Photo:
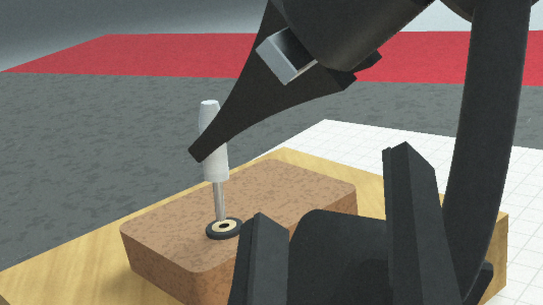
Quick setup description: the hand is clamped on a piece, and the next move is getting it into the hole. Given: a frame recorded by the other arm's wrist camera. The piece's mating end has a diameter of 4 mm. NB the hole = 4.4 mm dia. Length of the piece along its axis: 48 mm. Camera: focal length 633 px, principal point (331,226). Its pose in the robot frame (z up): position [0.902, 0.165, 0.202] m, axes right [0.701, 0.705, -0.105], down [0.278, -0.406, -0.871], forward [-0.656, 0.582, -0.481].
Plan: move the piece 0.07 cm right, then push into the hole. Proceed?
Not yet. Tilt the piece's upper end 6° left and 3° to the near side, pivoting on its tip. Then make that move, and push it straight in.
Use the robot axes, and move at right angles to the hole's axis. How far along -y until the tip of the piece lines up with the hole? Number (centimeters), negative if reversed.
-0.04
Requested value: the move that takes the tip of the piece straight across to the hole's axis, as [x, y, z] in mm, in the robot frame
[0.7, 0.4, 0.0]
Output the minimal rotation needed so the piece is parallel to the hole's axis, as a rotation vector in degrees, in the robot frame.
[6, -1, 0]
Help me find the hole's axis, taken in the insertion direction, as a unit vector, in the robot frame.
[0.00, 0.00, -1.00]
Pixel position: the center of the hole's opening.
(224,225)
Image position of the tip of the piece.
(221,219)
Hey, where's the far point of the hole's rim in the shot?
(223,223)
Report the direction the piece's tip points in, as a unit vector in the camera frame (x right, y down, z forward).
[0.02, 0.91, 0.42]
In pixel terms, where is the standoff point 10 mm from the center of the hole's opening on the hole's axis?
(219,203)
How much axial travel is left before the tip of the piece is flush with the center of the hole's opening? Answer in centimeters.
0.26 cm
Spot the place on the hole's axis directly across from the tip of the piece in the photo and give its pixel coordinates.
(222,220)
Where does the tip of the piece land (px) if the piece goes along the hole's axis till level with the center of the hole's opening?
(222,225)
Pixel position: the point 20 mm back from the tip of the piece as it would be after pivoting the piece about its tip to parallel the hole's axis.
(211,174)
